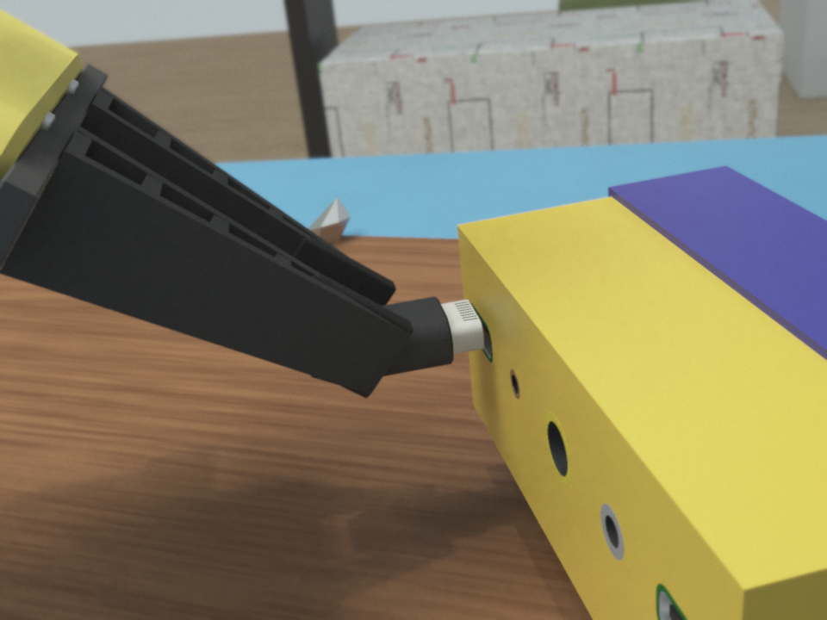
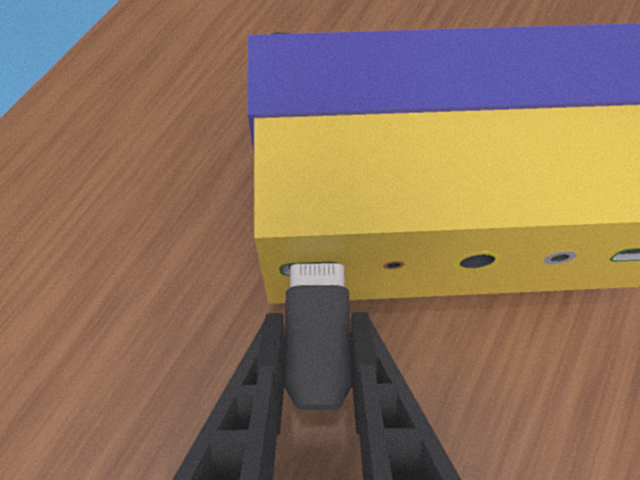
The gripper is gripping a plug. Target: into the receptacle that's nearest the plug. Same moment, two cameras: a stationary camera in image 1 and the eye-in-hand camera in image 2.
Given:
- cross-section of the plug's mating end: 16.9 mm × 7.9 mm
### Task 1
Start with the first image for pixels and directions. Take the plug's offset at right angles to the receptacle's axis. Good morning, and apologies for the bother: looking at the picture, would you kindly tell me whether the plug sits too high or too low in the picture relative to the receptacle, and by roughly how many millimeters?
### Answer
Too high, by 2.4 mm

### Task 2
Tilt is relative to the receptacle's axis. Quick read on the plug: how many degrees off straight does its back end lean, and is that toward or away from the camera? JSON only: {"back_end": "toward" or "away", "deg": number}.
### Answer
{"back_end": "away", "deg": 2}

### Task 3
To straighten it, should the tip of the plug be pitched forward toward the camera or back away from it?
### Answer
The tip should be pitched back away from the camera.

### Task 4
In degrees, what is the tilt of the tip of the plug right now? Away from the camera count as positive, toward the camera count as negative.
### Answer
-2°

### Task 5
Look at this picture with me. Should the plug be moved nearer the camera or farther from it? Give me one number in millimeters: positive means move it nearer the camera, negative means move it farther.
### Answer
-4.1 mm

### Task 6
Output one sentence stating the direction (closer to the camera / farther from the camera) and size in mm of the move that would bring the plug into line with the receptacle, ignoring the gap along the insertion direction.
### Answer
Move it 4.1 mm farther from the camera.
